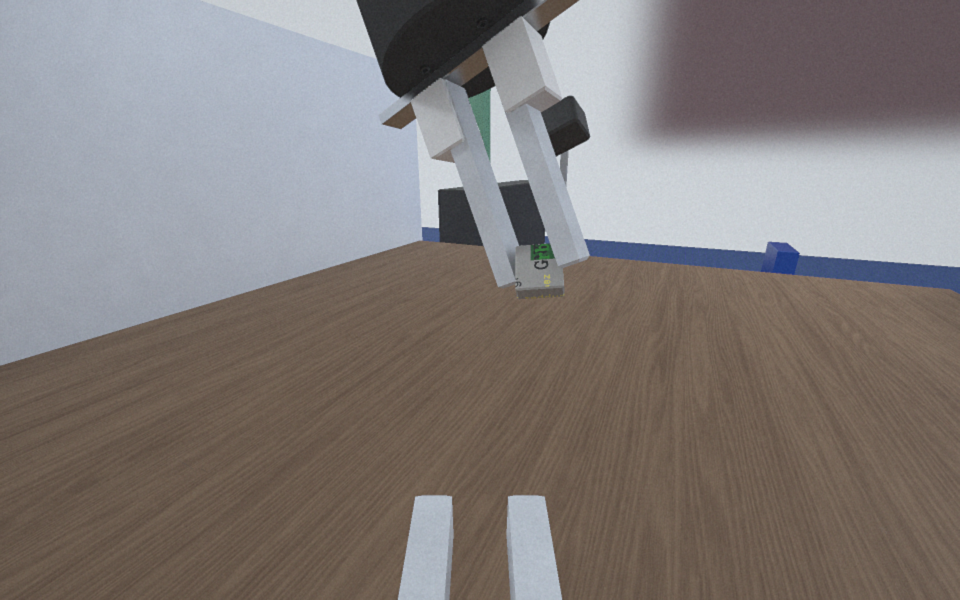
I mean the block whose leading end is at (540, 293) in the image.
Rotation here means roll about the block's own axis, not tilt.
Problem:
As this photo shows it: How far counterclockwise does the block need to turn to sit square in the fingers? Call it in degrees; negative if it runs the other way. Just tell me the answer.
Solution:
26

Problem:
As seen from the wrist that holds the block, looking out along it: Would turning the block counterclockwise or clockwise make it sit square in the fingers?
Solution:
Clockwise

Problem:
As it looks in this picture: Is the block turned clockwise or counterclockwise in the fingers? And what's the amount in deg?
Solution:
Clockwise, 26°

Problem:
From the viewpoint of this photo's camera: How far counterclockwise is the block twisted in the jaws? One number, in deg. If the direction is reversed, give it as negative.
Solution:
-26
